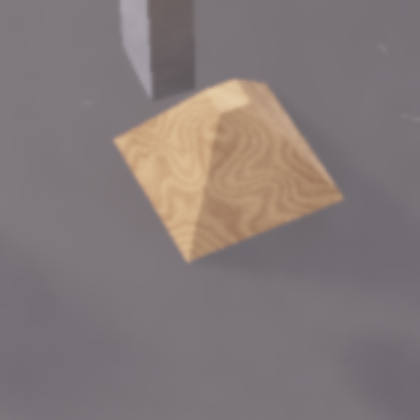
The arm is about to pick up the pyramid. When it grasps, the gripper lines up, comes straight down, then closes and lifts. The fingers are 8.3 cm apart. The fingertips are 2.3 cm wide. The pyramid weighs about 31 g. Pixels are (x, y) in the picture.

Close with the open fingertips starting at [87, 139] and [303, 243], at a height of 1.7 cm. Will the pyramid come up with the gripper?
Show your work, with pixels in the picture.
Way in: clear.
The fingers overlap it by 1.2 cm from their tips.
They meet a corner or a slope.
That's too steep for friction to hold.
Answer: No.
